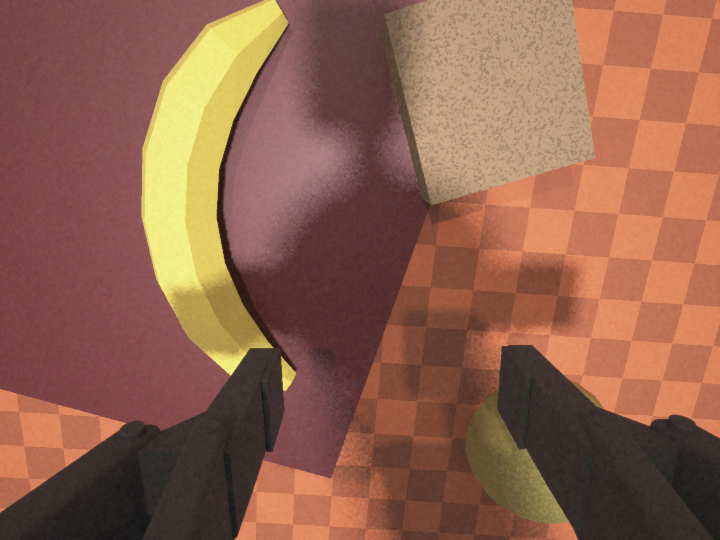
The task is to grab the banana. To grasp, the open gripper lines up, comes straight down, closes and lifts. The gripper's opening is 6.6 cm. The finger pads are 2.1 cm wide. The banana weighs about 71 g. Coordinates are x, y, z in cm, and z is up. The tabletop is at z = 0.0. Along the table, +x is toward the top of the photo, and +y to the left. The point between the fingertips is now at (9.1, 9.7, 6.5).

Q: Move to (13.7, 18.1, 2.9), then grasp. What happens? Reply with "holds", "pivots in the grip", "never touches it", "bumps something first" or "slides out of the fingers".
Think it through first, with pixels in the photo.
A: Open fingertips: (59, 214) and (243, 212)
Their height above the table: 2.9 cm
Way in: clear.
Between the pads: nothing. They close 0.4 cm short of it.
Answer: never touches it
